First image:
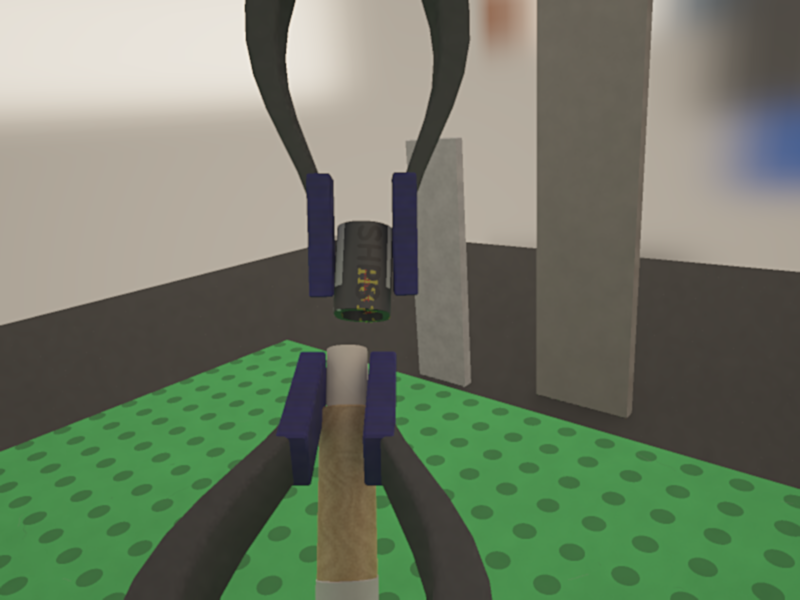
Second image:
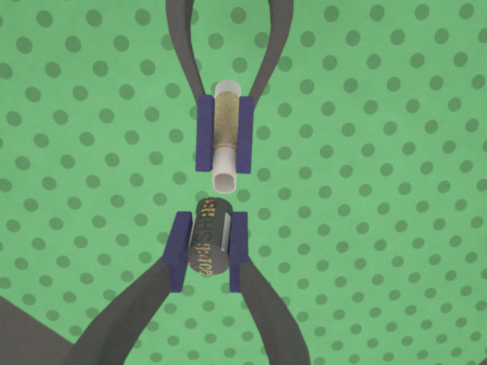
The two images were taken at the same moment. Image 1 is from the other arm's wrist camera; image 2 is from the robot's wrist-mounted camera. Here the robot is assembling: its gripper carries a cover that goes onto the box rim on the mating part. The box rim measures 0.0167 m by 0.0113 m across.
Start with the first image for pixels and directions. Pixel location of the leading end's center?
(362, 316)

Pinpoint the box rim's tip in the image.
(347, 352)

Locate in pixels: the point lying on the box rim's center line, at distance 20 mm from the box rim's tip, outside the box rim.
(347, 287)

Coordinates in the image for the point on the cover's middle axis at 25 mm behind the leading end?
(365, 237)

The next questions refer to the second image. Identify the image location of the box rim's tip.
(224, 183)

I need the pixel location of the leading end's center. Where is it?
(215, 212)

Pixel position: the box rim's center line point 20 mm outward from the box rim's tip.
(222, 218)

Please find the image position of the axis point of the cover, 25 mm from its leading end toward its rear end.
(208, 257)

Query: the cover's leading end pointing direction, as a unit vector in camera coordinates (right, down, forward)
[0.05, -0.69, 0.72]

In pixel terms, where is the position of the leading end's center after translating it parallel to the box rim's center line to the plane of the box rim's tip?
(216, 190)

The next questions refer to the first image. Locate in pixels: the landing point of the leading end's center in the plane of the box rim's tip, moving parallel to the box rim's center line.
(362, 357)

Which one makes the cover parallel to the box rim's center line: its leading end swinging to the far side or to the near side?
Near side

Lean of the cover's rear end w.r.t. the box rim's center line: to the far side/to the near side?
Near side

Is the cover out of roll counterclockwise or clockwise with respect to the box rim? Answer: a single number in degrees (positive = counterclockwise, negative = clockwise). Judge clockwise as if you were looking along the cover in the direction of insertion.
0

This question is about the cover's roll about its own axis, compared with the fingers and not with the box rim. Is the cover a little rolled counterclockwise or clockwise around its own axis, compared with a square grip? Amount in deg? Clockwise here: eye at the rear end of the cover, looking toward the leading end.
0°

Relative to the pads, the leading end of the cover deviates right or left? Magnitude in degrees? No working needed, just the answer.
Left, 3°

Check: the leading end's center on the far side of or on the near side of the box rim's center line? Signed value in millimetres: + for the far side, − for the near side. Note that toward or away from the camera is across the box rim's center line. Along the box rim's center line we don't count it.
+6.0

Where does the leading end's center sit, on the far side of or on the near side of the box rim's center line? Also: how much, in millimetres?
Far side, 6.0 mm
